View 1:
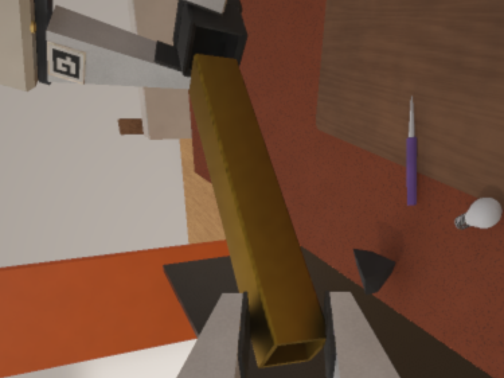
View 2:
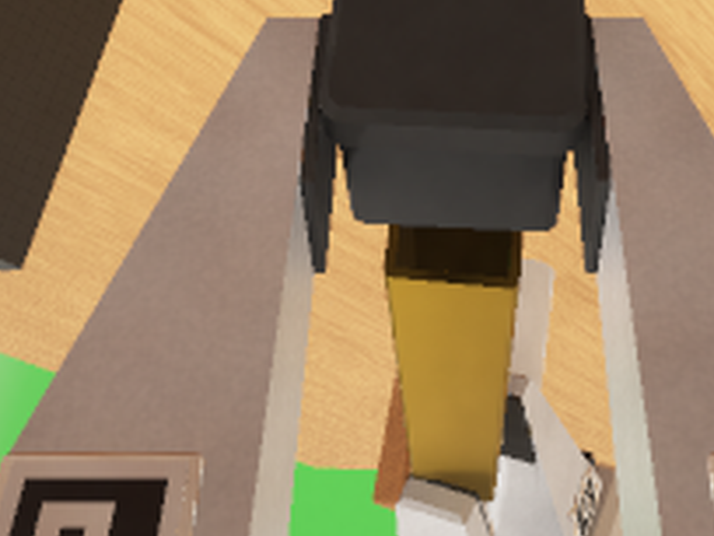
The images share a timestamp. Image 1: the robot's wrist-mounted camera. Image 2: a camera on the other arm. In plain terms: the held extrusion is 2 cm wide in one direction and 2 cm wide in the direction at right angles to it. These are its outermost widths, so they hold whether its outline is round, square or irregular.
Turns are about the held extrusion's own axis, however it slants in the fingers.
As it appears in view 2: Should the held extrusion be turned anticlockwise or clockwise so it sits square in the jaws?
clockwise
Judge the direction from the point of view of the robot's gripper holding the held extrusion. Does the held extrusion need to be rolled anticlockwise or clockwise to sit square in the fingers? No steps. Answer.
anticlockwise
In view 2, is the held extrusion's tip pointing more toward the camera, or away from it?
toward
